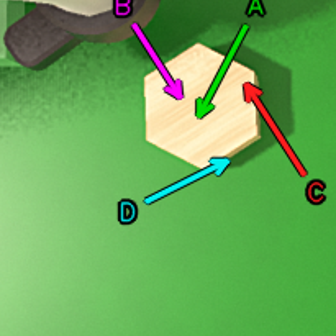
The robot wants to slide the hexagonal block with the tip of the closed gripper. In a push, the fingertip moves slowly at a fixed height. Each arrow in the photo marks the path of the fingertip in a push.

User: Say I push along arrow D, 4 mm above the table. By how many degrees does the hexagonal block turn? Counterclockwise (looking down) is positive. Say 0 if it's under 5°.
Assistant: 31
